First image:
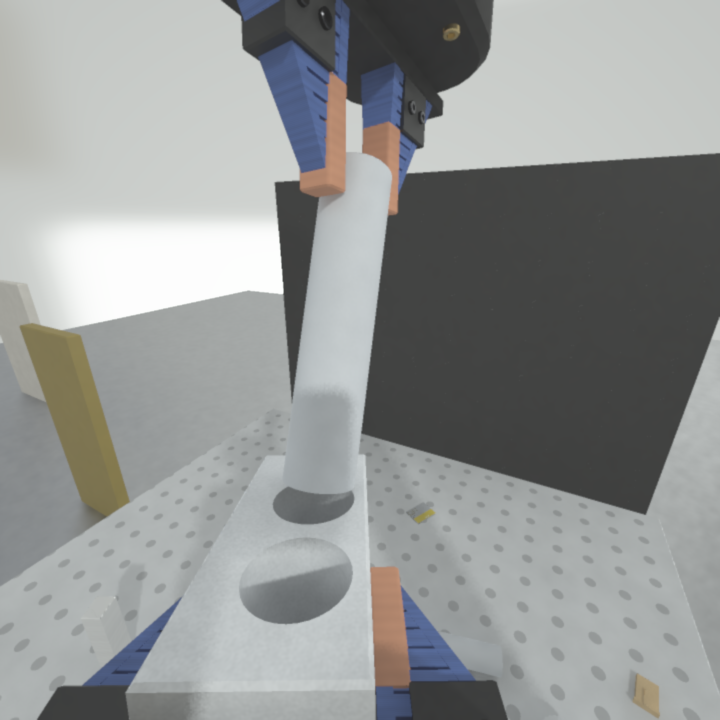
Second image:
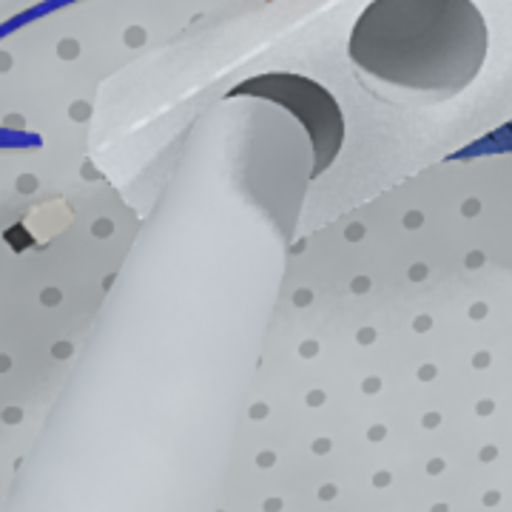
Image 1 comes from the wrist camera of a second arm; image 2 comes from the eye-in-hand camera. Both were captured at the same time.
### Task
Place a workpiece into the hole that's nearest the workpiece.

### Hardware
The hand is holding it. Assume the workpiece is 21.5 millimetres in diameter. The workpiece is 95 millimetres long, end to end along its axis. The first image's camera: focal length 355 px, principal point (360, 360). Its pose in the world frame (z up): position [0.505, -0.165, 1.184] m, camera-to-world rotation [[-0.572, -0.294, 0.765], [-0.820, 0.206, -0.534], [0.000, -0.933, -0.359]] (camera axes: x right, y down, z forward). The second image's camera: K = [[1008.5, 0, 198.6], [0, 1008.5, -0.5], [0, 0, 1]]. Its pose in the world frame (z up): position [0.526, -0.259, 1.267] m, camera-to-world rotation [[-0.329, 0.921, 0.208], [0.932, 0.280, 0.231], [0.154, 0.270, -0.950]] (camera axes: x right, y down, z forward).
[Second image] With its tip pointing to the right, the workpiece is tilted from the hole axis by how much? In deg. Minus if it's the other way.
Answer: 15
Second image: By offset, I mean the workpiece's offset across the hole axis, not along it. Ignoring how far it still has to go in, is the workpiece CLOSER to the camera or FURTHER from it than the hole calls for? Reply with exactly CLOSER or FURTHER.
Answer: FURTHER
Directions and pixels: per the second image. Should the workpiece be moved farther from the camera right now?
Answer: No
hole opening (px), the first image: (314, 499)
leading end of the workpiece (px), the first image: (318, 481)
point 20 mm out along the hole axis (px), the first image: (311, 432)
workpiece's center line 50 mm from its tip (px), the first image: (339, 316)
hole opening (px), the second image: (277, 131)
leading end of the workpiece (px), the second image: (251, 151)
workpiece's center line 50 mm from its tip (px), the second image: (170, 357)
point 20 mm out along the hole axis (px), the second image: (286, 198)
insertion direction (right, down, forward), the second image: [0.00, -0.39, 0.92]
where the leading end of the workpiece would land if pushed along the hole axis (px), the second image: (251, 142)
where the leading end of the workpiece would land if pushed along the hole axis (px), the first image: (319, 490)
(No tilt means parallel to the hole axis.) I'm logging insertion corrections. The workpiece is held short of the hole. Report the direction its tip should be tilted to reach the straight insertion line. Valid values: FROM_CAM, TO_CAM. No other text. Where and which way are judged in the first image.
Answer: FROM_CAM
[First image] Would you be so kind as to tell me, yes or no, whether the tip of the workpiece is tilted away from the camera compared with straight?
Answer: No
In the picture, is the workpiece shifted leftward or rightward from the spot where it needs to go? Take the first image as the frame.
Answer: It's shifted rightward.
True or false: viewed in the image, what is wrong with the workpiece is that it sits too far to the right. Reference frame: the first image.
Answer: True
